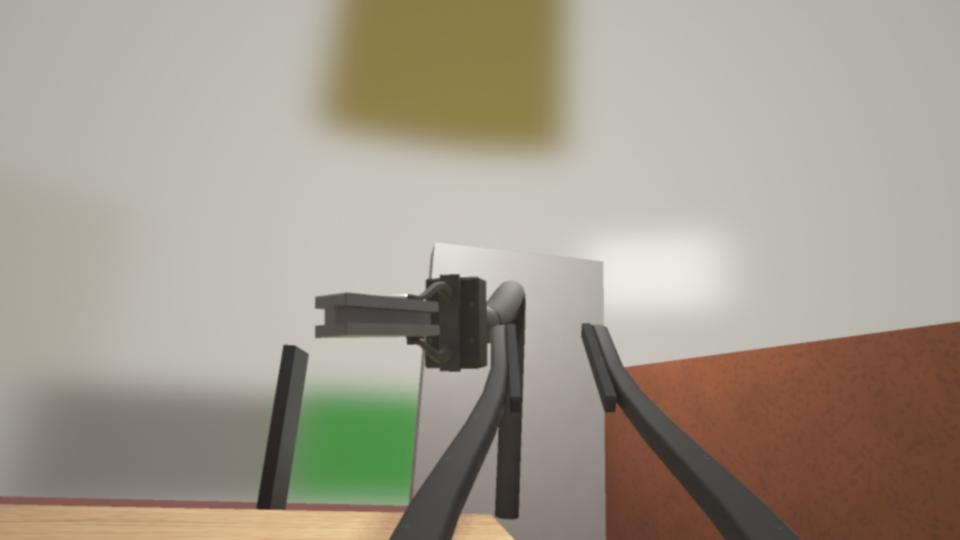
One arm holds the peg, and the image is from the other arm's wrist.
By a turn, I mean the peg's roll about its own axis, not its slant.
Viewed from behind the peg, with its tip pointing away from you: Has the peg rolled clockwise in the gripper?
yes
